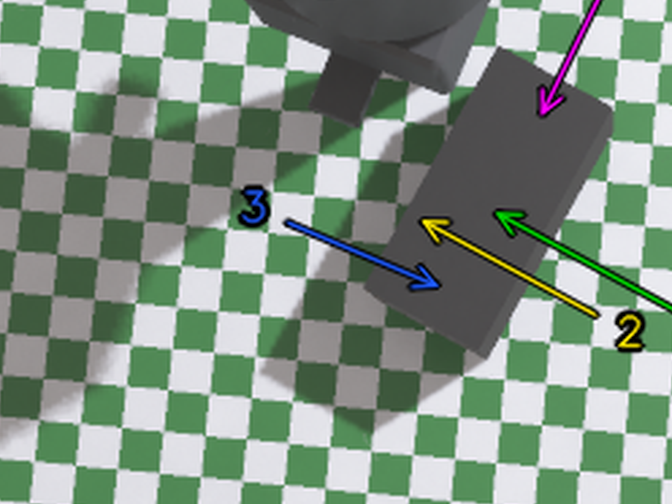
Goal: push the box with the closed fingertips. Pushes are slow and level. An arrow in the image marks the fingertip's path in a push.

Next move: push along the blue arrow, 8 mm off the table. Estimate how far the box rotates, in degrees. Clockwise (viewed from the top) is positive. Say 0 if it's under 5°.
-21
